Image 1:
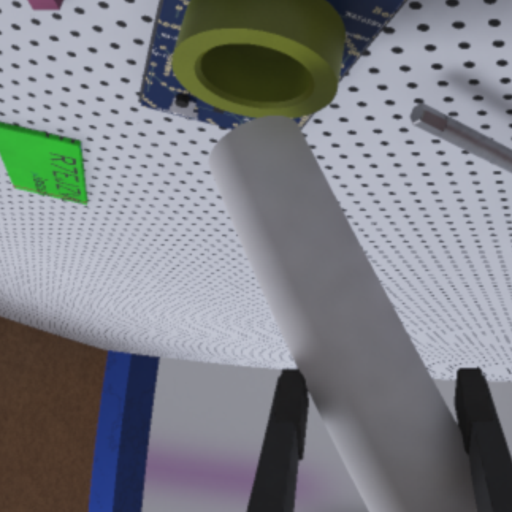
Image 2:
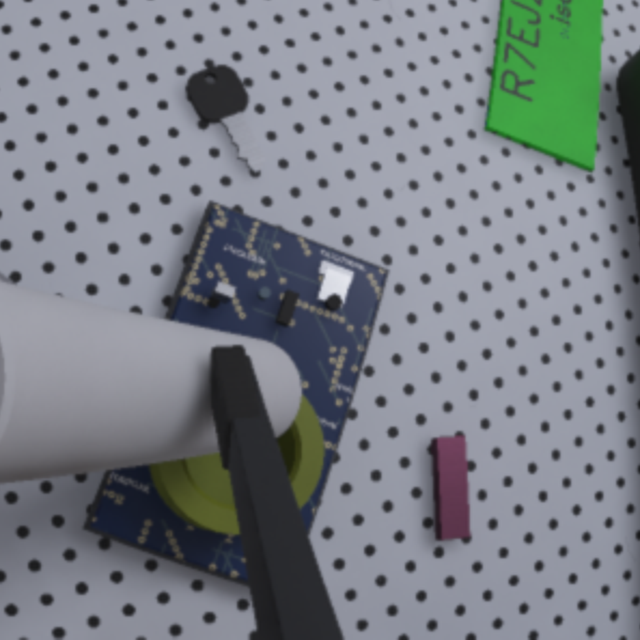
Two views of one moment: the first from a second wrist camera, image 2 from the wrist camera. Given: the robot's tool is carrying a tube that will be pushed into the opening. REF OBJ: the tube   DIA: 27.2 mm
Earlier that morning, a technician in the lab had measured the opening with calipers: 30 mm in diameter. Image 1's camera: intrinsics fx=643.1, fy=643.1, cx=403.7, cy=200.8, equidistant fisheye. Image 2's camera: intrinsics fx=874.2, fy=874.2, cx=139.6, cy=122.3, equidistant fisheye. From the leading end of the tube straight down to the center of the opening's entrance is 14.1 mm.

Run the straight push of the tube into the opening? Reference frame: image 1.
Not yet. Tilt the tube's tail end 29° to the left and 14° away from the viewer, pivoting on its tip. Move the tube 4.1 mm to the left and 13.1 mm toward the viewer. Then slide it straight in.
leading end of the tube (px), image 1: [255, 148]
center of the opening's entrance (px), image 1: [253, 78]
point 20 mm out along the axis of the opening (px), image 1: [240, 146]
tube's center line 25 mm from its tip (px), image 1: [290, 223]
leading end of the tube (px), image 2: [248, 392]
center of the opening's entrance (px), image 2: [242, 449]
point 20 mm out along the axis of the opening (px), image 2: [261, 444]
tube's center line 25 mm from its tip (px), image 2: [214, 391]
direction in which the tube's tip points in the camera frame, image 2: [0.41, 0.29, 0.86]
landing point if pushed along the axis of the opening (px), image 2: [235, 399]
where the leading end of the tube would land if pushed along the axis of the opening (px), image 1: [263, 104]
